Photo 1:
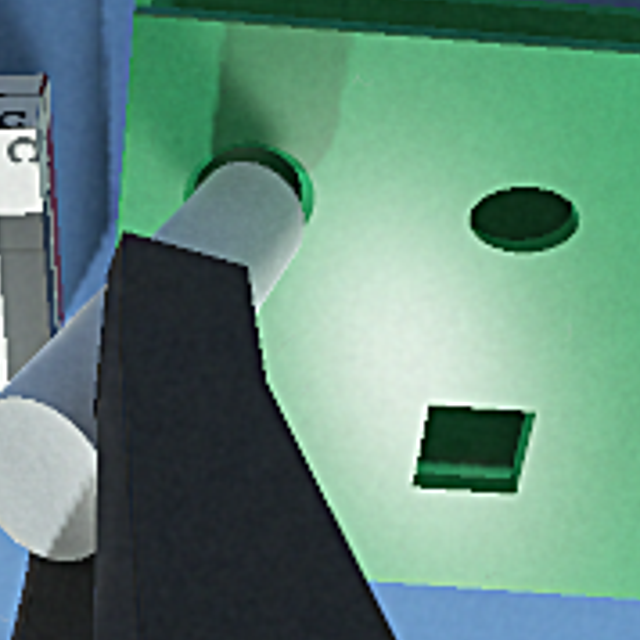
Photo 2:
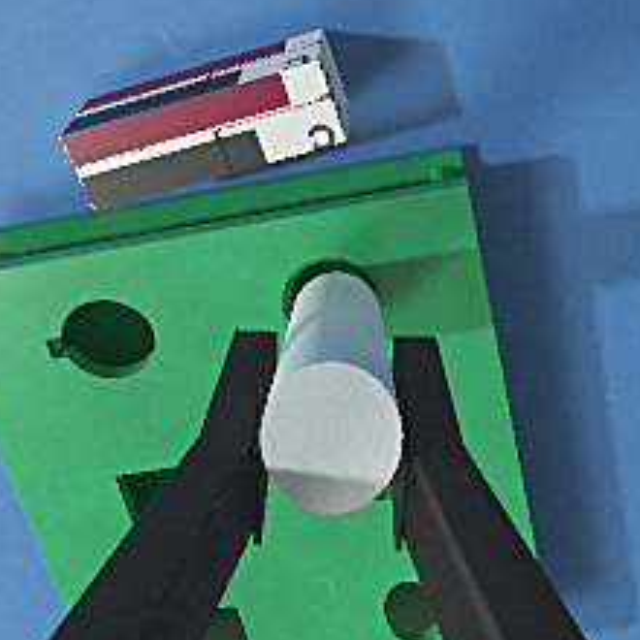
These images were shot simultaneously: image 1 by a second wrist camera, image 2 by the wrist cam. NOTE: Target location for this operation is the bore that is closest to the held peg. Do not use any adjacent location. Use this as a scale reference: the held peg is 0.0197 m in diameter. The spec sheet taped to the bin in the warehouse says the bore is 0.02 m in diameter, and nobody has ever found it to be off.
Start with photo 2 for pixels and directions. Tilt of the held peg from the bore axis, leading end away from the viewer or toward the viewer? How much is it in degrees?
away, 26°
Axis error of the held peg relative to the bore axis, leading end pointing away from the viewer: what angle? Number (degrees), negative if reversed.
26
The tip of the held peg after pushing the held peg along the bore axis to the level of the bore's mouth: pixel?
[337, 300]
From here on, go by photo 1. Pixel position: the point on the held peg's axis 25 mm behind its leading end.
[194, 285]
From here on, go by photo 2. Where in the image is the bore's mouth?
[333, 301]
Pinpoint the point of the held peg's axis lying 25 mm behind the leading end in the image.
[335, 348]
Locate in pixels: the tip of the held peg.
[336, 318]
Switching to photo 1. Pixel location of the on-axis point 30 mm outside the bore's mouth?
[262, 317]
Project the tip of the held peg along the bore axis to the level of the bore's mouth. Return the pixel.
[248, 195]
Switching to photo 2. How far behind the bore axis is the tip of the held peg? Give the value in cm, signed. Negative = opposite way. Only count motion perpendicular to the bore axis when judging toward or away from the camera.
0.0
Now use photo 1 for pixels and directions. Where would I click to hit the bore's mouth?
[248, 199]
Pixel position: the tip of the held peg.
[251, 215]
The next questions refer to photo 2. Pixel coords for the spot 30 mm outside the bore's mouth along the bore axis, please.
[328, 402]
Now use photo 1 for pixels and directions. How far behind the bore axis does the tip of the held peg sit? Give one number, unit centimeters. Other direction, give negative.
-0.1
